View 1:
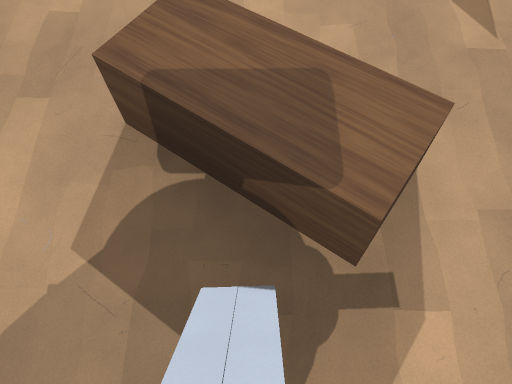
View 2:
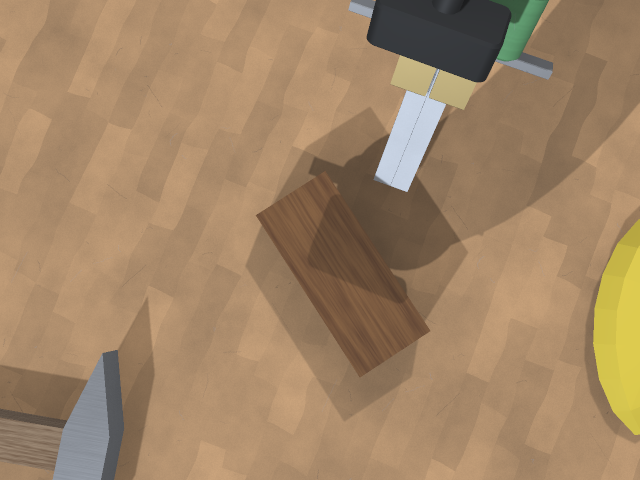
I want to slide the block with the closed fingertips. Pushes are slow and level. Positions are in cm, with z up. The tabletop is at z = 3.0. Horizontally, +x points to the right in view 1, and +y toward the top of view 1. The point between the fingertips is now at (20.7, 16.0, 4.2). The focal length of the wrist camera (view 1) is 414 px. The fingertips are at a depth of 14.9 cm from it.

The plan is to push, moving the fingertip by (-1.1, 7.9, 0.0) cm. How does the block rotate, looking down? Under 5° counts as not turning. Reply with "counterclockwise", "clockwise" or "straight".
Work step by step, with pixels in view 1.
The push goes from (239, 303) to (218, 127).
In view 1, it goes mostly up.
The center of mass is at (263, 114). Projected to the push's height, it's at (264, 129).
The push's line passes left of the center of mass.
Pushing up, left of the center of mass, turns it clockwise.
Answer: clockwise
